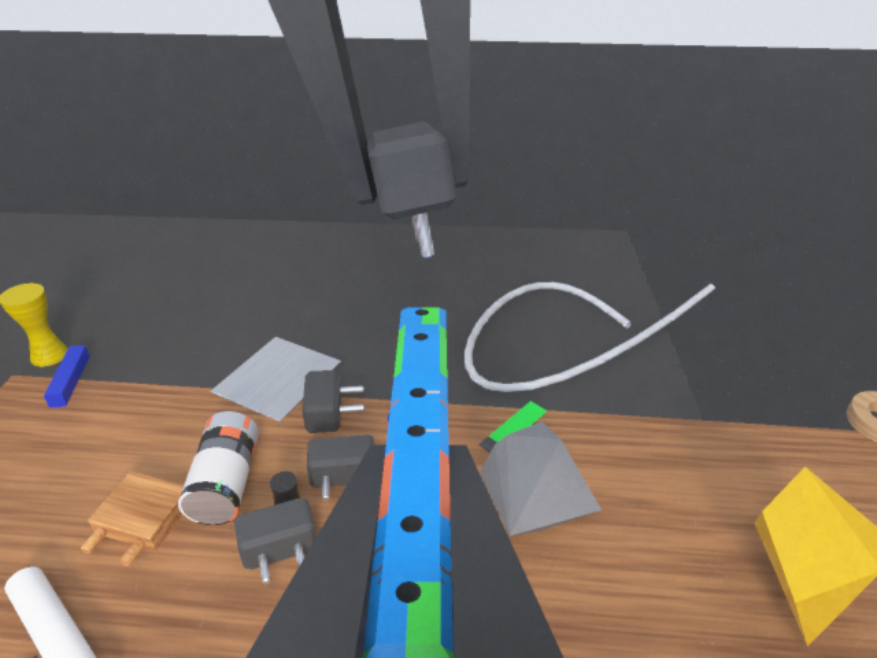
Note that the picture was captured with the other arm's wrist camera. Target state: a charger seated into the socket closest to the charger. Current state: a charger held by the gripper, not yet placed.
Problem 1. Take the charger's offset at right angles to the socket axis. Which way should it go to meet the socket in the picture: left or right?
Left
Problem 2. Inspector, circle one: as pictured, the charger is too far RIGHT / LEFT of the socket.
Right
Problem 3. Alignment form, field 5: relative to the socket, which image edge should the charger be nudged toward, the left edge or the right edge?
Left edge
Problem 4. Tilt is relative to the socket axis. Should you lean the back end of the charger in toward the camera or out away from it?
toward
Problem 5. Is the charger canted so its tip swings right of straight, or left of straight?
Right
